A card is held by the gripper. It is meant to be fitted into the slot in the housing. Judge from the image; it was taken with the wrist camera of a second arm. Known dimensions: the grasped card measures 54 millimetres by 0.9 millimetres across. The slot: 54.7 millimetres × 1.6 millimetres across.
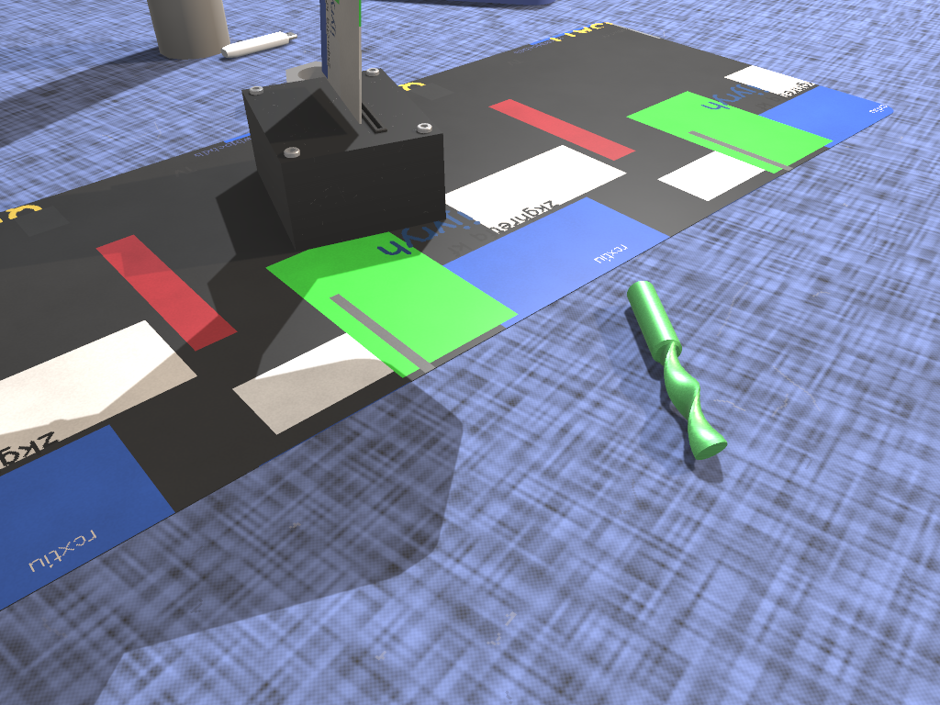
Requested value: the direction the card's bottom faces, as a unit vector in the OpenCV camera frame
[-0.08, 0.77, 0.63]
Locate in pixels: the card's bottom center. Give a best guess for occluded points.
(340, 97)
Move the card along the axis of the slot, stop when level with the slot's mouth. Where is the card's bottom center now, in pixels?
(341, 104)
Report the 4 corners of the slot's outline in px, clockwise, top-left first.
(339, 81), (343, 80), (381, 126), (377, 127)
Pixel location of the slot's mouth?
(359, 102)
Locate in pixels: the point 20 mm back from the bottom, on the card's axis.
(339, 46)
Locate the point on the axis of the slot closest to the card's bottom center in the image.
(358, 95)
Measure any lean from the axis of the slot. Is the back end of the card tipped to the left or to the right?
right
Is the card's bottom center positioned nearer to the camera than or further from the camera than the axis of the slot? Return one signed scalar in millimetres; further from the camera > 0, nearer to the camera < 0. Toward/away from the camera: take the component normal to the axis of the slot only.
-1
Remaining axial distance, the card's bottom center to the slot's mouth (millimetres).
3 mm
